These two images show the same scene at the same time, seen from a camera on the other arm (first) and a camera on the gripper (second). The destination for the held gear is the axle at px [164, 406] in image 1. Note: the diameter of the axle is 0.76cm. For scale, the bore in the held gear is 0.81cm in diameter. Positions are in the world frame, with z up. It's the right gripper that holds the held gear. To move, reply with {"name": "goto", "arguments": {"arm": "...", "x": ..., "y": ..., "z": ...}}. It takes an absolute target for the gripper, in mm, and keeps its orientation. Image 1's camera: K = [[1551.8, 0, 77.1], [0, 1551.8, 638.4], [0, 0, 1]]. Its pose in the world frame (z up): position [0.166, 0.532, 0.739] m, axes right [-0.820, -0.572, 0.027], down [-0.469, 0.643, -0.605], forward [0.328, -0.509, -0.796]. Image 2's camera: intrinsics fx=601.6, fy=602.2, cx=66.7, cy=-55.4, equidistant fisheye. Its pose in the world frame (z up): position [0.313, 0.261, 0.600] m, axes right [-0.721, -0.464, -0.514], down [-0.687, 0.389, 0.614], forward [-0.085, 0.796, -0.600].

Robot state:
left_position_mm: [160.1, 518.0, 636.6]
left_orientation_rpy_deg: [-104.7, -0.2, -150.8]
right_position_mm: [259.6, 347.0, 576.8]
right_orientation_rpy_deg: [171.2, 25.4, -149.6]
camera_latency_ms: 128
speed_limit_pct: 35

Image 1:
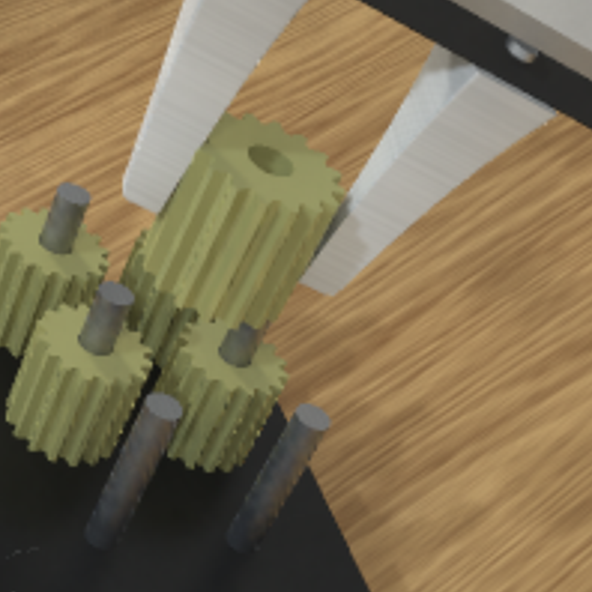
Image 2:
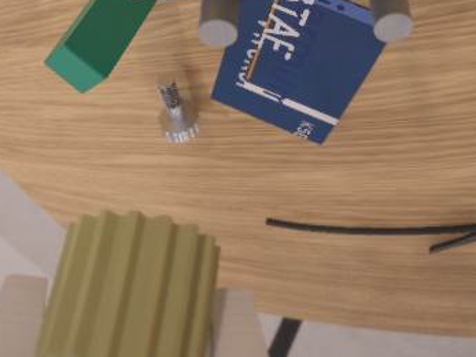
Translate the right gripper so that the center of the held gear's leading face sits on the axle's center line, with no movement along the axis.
{"name": "goto", "arguments": {"arm": "right", "x": 261.9, "y": 333.2, "z": 573.9}}
